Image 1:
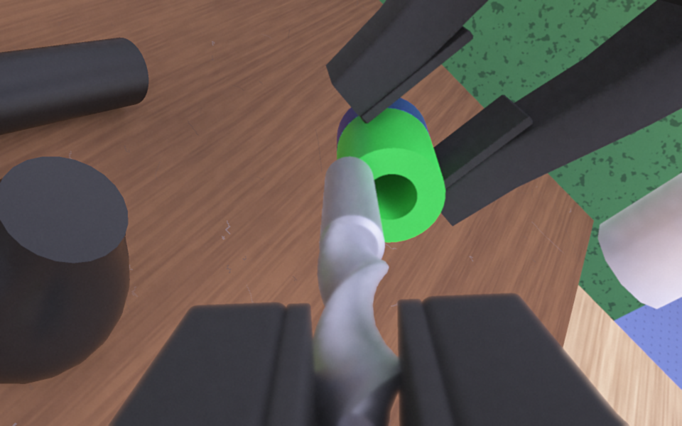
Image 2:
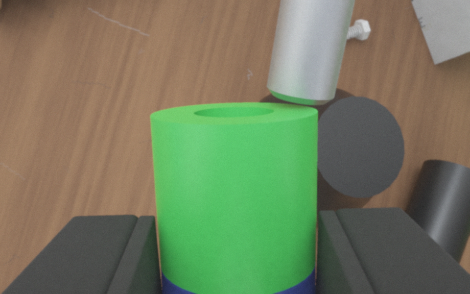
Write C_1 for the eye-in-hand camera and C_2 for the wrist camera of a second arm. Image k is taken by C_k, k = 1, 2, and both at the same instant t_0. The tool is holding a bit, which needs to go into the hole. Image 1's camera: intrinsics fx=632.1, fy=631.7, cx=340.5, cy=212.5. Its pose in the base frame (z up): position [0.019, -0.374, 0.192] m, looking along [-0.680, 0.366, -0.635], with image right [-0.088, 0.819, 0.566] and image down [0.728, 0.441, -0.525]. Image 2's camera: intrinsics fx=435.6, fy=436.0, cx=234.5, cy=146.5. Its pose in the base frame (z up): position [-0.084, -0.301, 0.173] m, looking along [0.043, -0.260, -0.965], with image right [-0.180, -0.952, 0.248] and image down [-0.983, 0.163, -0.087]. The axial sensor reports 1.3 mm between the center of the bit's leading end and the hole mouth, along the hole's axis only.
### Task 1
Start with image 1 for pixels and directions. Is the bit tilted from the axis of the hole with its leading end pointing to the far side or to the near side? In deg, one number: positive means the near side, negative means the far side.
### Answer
-12
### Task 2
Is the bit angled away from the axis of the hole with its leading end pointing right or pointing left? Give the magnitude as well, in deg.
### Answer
left, 1°
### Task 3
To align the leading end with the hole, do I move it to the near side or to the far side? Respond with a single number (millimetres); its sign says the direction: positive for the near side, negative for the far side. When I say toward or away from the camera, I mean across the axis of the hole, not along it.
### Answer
-6.1
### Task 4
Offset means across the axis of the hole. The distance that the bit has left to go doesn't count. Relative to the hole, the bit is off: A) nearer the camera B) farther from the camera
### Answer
A
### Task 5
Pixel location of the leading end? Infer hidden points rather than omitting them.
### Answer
(349, 178)
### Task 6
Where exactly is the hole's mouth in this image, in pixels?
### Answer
(391, 197)
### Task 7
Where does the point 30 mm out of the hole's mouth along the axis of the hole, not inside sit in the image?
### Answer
(403, 282)
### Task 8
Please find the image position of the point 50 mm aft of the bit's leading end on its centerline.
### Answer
(353, 283)
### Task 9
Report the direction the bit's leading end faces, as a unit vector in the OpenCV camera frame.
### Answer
[0.00, -0.33, 0.94]
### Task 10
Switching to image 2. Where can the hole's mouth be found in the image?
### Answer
(233, 111)
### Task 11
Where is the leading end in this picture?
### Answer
(298, 97)
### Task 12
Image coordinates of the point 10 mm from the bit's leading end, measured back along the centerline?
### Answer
(311, 28)
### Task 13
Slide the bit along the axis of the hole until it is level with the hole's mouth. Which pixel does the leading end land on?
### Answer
(298, 106)
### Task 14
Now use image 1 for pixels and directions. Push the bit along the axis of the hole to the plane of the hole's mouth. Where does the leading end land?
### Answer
(349, 175)
